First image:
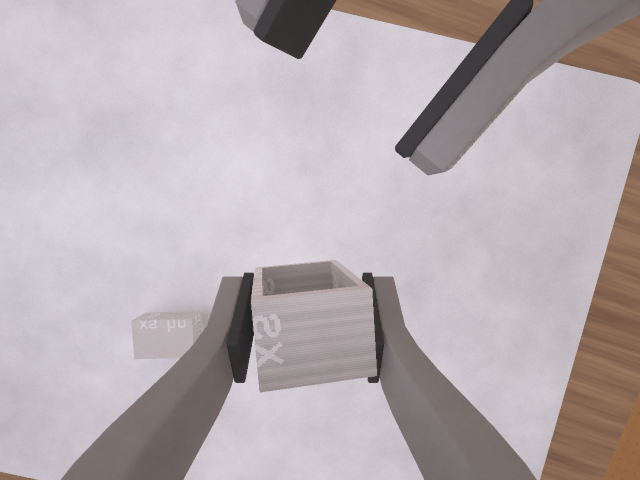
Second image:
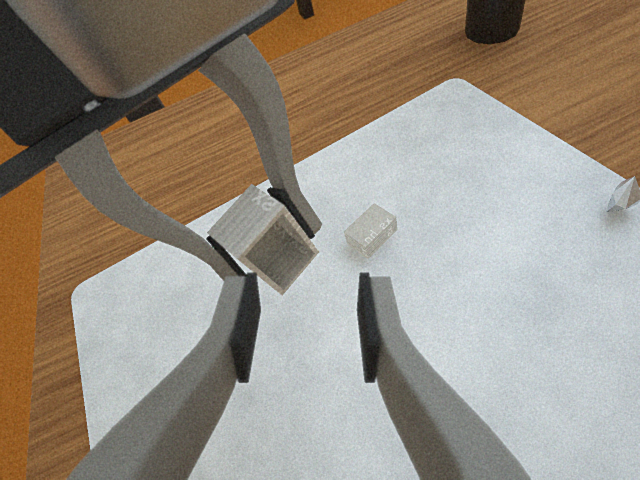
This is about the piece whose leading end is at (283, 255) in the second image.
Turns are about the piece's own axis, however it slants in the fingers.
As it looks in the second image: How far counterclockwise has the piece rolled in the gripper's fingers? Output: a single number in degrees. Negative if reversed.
9
